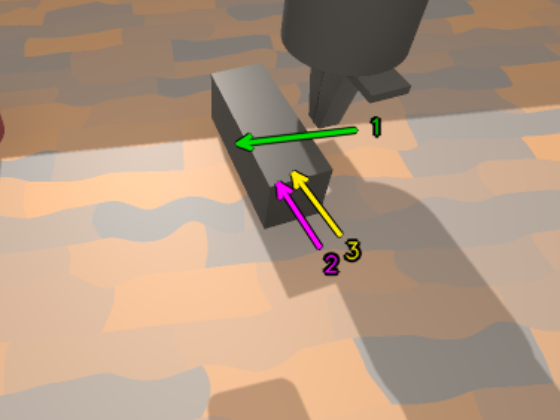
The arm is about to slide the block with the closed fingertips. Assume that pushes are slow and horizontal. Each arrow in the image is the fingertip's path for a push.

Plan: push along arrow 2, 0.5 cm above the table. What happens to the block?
It slides along with almost no turn.
